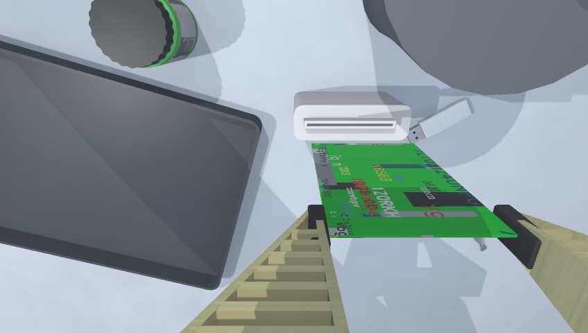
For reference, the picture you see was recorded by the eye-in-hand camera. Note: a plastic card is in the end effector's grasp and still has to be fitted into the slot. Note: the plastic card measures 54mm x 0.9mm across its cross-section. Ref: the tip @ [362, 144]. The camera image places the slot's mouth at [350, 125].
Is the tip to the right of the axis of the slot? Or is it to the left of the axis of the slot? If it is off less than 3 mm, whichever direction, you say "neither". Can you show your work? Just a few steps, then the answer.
Tip at [362, 144], slot at [350, 125]
Gap along the axis ≈ 38.1 mm
Pushed straight in, it lands at [350, 125]
Its miss has a component of 0.3 px right
Scale that way ≈ 1.57 px/mm
Offset = 0.3 / 1.57 = 0.2 mm
So: neither
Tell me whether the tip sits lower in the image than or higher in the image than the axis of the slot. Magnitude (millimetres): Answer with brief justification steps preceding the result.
Tip at [362, 144], slot at [350, 125]
Gap along the axis ≈ 38.1 mm
Pushed straight in, it lands at [350, 125]
Its miss has a component of 0.0 px toward the top of the picture
Scale that way ≈ 1.54 px/mm
Offset = 0.0 / 1.54 = 0.0 mm
So: 0.0 mm
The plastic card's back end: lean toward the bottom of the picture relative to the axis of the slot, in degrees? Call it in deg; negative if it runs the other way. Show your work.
Tip at [362, 144]
50 mm back along its center line: [388, 183]
If it were straight, that would be at [387, 184]
The difference has a component of 1.1 px toward the top of the picture
At about 2.36 px/mm, that's 1.1 / 2.36 = 0.5 mm
Its back end leans asin(0.5 / 50) = 1° that way, so its tip points toward the bottom of the picture
So: -1
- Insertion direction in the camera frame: [0.00, -0.39, 0.92]
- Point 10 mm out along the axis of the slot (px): [352, 129]
